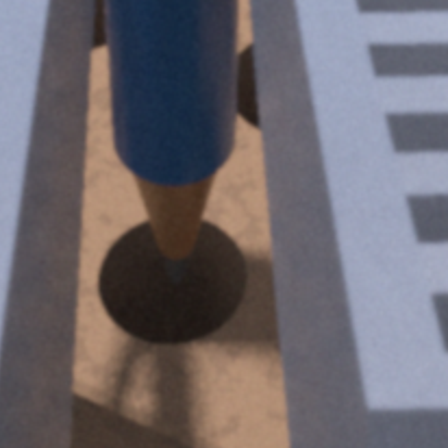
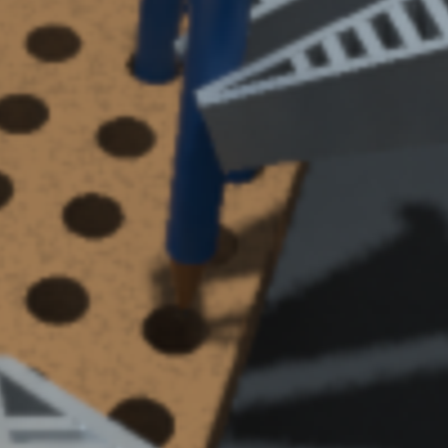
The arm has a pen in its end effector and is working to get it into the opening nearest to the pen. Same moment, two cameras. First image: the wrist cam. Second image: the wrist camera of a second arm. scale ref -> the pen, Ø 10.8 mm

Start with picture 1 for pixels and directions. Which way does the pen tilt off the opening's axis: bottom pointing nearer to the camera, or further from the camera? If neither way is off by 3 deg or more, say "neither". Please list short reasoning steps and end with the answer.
Bottom at (176, 277)
30 mm back along its center line: (173, 80)
If it were straight, that would be at (151, 79)
The difference has a component of 3.5 px nearer to the camera
At about 9.23 px/mm, that's 3.5 / 9.23 = 0.4 mm
Its tail end leans asin(0.4 / 30) = 1° that way, so its bottom points further from the camera
Answer: neither
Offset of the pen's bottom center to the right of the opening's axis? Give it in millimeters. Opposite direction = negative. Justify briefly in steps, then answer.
Bottom at (176, 277), opening at (172, 277)
Gap along the axis ≈ 2.1 mm
Pushed straight in, it lands at (178, 290)
Its miss has a component of 4.1 px to the right
Scale that way ≈ 10.29 px/mm
Offset = 4.1 / 10.29 = 0.4 mm
Answer: 0.4
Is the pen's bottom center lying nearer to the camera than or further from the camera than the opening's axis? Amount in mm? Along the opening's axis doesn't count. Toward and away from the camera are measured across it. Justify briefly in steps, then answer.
Picture 1: bottom at (176, 277), opening at (172, 277)
Picture 2: bottom at (181, 320), opening at (174, 330)
Let g be the gap along the axis, d the offset away from picture 1's camera, and s the offset to the right in picture 1
s ≈ 0.4 mm
In picture 1 it looks -0.1 mm out along the axis: 0.55 g + 0.84 d = -0.1
In picture 2 it looks 2.1 mm out along the axis: 0.64 g - 0.34 d + 0.69 s = 2.1
Solving: g = 2.1 mm, d = -1.5 mm
Answer: 1.5 mm nearer
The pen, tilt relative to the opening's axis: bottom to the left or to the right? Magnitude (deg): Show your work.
Bottom at (176, 277)
30 mm back along its center line: (173, 80)
If it were straight, that would be at (151, 79)
The difference has a component of 21.2 px to the right
At about 11.88 px/mm, that's 21.2 / 11.88 = 1.8 mm
Its tail end leans asin(1.8 / 30) = 3° that way, so its bottom points to the left
Answer: 3 deg left
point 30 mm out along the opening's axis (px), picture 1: (147, 82)
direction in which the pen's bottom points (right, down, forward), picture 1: [-0.01, 0.72, 0.69]
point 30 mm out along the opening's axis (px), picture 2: (187, 236)
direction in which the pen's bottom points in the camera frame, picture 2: [0.03, 0.60, 0.80]
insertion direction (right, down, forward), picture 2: [0.03, 0.55, 0.84]
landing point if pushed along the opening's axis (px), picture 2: (180, 327)
